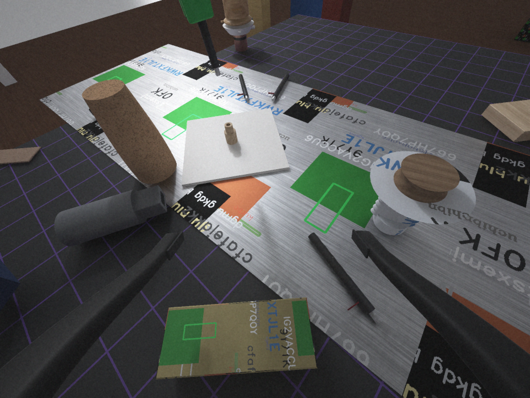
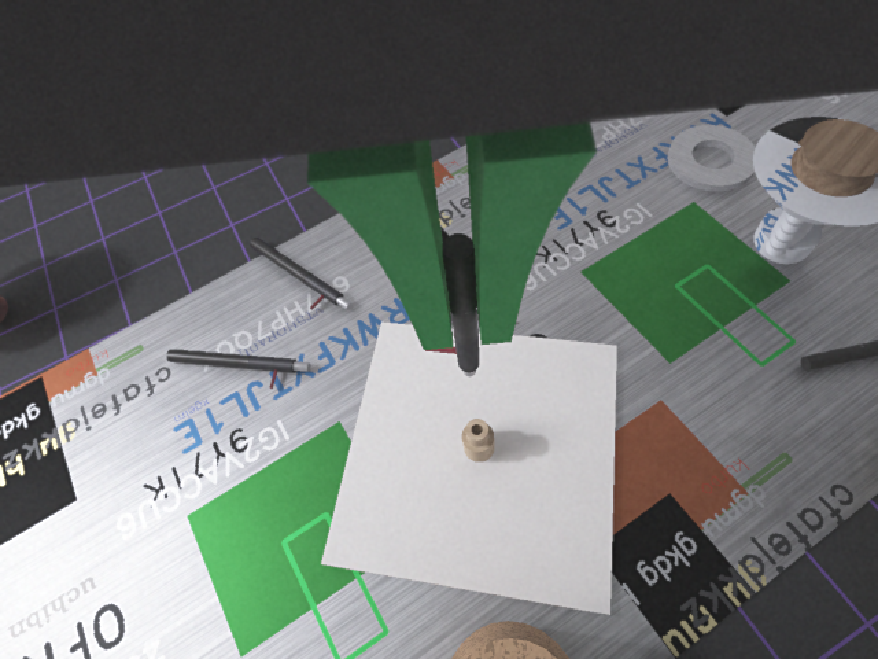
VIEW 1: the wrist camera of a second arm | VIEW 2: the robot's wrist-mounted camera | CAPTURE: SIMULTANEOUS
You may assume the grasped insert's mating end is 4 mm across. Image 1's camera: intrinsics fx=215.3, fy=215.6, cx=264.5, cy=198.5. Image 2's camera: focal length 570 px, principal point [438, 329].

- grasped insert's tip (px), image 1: [218, 74]
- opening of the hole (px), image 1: [228, 124]
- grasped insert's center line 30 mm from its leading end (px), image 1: [205, 33]
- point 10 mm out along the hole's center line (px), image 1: [226, 115]
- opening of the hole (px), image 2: [476, 429]
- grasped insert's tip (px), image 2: [469, 370]
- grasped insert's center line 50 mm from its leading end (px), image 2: [462, 290]
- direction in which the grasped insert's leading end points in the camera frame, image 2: [0.08, 0.41, 0.91]
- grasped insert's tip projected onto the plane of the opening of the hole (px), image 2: [476, 425]
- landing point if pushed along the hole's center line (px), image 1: [229, 124]
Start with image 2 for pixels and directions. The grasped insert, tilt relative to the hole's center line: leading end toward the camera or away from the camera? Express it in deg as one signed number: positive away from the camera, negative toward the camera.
5
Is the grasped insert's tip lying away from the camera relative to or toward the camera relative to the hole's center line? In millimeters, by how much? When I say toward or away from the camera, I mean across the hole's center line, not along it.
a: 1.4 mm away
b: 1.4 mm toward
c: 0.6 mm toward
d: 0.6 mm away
a
